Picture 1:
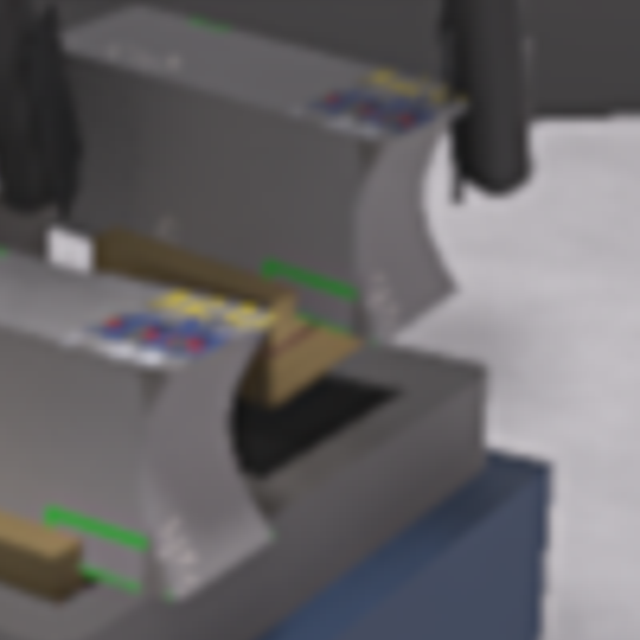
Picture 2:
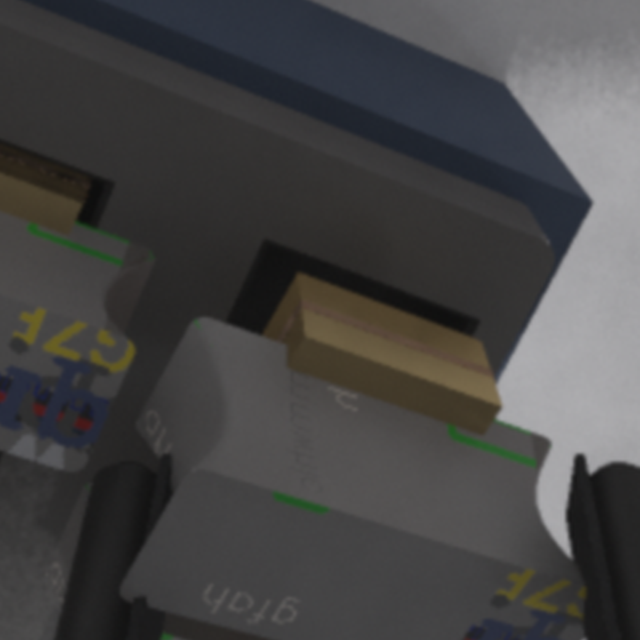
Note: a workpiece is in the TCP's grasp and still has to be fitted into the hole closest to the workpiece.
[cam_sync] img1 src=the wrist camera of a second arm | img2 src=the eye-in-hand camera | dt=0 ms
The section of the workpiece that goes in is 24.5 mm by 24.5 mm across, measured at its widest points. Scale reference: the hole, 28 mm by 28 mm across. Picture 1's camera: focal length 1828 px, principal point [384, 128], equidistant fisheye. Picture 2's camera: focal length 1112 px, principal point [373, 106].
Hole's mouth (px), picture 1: [225, 403]
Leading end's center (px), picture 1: [246, 335]
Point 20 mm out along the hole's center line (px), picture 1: [226, 232]
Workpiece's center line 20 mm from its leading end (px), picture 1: [249, 172]
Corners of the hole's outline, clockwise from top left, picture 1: [50, 414], [196, 343], [395, 391], [261, 474]
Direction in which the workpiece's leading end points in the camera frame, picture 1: [-0.05, 0.93, 0.37]
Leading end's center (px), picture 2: [342, 379]
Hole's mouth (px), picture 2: [326, 378]
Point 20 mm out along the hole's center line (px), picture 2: [336, 473]
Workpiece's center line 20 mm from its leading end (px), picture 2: [361, 502]
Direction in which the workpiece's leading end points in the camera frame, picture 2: [-0.12, -0.43, 0.90]
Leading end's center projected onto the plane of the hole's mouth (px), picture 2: [339, 350]
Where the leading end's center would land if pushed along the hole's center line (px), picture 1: [246, 391]
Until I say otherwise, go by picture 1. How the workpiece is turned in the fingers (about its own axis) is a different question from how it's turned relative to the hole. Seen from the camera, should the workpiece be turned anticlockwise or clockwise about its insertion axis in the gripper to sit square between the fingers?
Anticlockwise
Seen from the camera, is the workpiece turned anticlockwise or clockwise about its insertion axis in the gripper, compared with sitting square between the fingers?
Clockwise
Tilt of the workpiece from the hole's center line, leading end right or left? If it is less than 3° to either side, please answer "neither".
neither
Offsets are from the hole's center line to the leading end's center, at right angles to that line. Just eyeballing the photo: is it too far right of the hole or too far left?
It's too far right.
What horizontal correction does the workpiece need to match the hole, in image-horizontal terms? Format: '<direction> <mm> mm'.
left 2 mm
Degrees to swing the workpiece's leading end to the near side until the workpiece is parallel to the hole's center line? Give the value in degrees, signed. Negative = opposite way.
8
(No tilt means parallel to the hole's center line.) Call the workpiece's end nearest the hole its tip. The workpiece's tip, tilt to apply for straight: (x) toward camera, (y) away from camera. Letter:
x
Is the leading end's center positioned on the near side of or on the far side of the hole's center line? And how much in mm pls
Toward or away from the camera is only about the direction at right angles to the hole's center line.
4 mm to the far side
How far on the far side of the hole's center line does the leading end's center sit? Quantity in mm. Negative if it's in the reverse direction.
4
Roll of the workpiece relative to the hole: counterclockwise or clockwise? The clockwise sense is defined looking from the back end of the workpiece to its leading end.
Clockwise
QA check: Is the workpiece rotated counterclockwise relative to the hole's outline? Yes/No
No
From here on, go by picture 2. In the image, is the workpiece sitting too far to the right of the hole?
Yes
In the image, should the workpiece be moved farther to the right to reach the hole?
No
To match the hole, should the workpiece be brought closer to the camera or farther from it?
Farther
